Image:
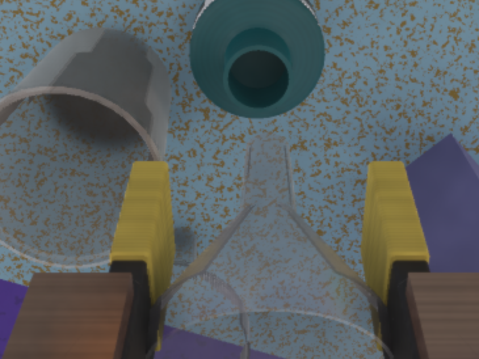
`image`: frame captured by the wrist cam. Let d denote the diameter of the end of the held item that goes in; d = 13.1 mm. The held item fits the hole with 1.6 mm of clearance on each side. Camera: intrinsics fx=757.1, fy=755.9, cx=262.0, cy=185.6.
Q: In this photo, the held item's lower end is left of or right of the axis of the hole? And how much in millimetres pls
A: 1.3 mm right
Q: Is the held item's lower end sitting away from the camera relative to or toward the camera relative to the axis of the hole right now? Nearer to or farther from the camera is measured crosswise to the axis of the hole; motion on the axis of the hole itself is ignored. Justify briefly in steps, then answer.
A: Tip at (267, 148), hole at (258, 79)
Gap along the axis ≈ 24.6 mm
Pushed straight in, it lands at (265, 110)
Its miss has a component of 31.4 px away from the camera
Scale that way ≈ 3.48 px/mm
Offset = 31.4 / 3.48 = 9.0 mm
Final answer: Away
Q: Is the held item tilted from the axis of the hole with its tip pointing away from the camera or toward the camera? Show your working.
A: Tip at (267, 148)
50 mm back along its center line: (268, 325)
If it were straight, that would be at (275, 260)
The difference has a component of 74.5 px away from the camera
At about 4.25 px/mm, that's 74.5 / 4.25 = 17.5 mm
Its back end leans asin(17.5 / 50) = 20° that way, so its tip points toward the camera
Final answer: Toward
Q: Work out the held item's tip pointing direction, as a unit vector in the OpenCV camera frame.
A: [0.00, -0.74, 0.67]
